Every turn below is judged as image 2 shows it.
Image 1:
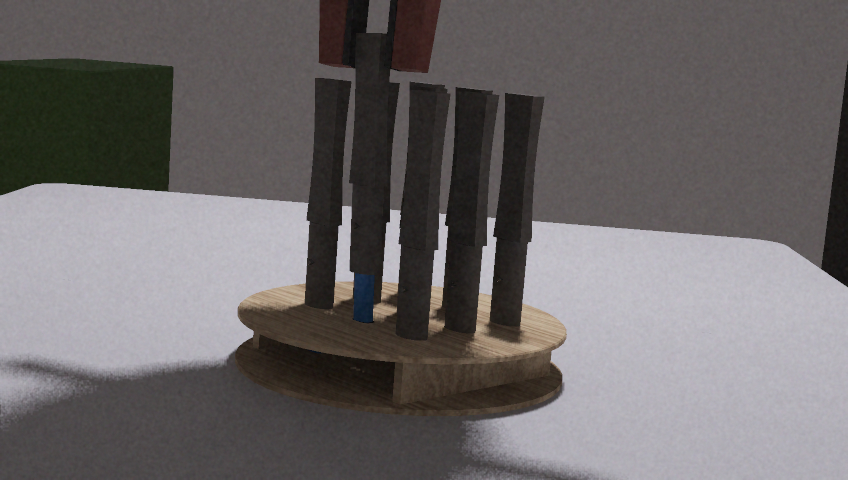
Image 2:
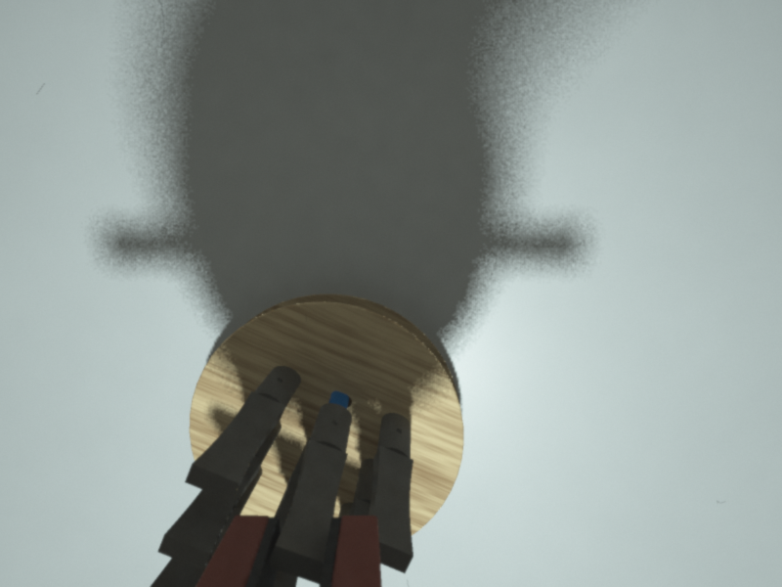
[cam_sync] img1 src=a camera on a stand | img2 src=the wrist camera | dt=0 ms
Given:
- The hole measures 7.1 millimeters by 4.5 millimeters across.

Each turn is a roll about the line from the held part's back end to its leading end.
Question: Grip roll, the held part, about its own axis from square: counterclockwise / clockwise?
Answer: clockwise
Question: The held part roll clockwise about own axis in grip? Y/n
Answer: yes
